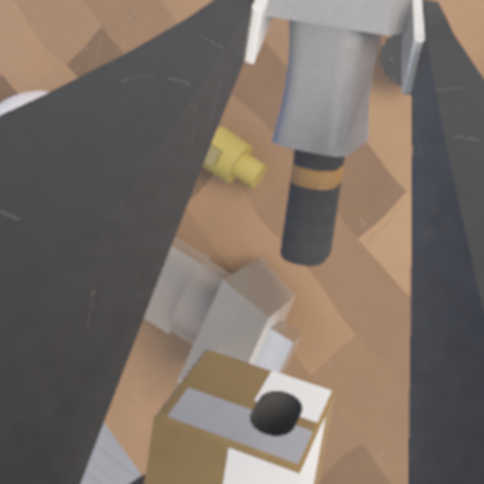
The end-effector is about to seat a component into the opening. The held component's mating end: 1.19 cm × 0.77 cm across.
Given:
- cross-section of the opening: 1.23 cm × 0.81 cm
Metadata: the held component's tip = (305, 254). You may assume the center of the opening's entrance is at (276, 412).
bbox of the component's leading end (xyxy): [280, 244, 329, 266]
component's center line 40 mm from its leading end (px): (338, 24)
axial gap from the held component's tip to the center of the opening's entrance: 29.2 mm
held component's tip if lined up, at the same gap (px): (302, 259)
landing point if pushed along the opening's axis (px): (279, 406)
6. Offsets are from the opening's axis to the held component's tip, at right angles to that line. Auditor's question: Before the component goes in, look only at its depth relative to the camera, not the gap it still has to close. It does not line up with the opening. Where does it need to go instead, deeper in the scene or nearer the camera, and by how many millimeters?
Nearer the camera, 1.7 mm
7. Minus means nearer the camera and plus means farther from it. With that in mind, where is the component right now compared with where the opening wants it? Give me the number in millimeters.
+1.7 mm
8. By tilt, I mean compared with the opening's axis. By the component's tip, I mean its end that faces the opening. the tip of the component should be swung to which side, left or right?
left
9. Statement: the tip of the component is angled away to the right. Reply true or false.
true
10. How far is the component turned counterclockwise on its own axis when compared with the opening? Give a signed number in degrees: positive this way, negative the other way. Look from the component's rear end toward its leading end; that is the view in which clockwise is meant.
-1
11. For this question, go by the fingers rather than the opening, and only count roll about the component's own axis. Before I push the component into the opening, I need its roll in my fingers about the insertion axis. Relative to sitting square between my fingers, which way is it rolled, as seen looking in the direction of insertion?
Clockwise
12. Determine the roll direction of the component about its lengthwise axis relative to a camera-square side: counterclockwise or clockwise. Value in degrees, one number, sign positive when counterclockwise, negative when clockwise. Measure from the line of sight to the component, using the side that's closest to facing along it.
-14
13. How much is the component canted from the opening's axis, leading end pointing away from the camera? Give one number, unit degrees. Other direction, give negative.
-9
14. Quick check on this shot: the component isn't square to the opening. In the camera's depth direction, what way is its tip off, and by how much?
Toward the camera, 9°
